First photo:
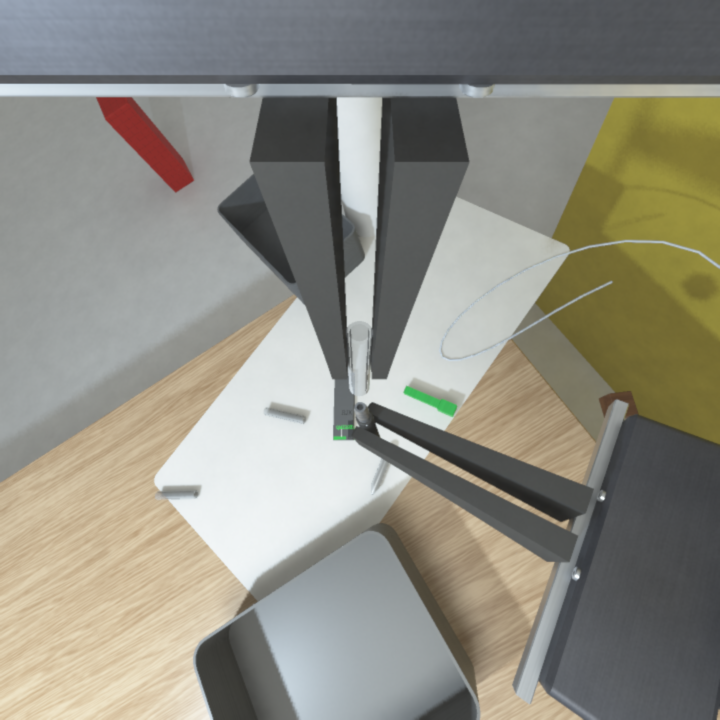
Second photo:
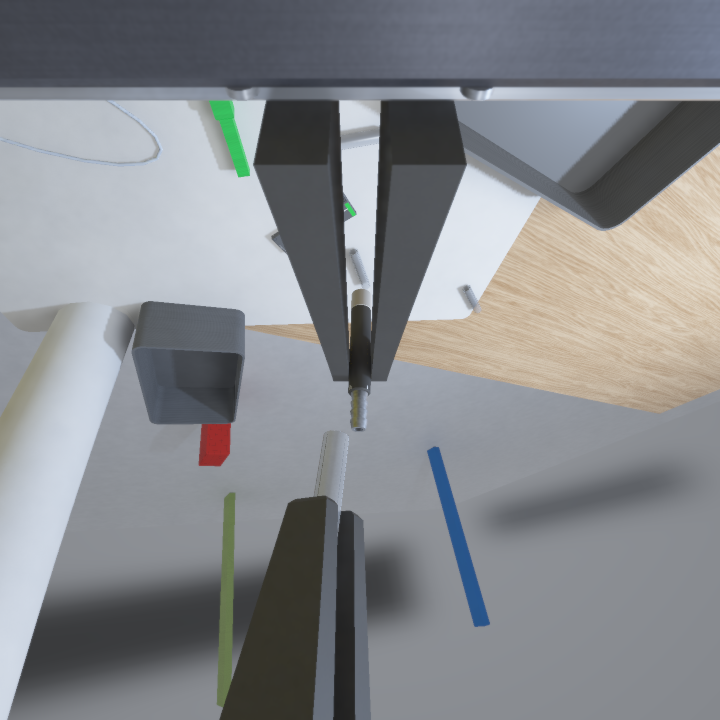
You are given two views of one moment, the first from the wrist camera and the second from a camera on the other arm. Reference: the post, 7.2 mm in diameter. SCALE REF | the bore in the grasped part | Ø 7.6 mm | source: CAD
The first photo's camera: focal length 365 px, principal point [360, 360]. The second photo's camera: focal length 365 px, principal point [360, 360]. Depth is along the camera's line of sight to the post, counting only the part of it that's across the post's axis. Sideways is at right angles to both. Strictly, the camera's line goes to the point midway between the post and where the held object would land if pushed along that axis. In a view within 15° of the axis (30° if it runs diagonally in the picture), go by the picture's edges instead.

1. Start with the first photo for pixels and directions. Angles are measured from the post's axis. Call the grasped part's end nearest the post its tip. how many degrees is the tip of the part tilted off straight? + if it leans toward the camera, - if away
-3°
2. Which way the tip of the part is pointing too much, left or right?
It points too much to the left.
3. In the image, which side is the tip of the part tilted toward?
Left
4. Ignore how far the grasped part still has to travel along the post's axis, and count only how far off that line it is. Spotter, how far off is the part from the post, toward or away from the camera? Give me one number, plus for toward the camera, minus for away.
-9.9 mm
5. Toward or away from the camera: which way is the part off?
Away from the camera
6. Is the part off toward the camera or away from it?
away
